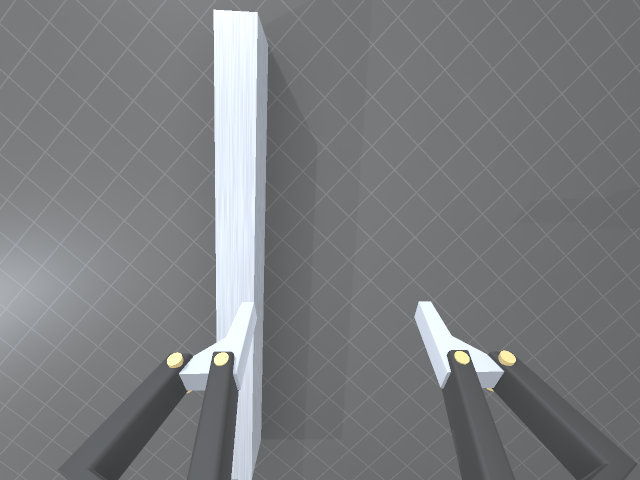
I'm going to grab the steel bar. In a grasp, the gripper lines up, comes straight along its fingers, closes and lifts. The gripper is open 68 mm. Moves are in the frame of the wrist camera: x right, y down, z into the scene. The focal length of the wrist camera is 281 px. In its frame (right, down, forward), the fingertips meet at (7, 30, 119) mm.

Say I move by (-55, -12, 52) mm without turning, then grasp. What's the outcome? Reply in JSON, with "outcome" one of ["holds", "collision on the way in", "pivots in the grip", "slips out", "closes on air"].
{"outcome": "holds"}

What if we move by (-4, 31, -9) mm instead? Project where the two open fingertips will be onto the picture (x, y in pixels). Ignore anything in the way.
(240, 397) and (415, 395)

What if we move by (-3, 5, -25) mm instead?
(228, 343) and (432, 342)
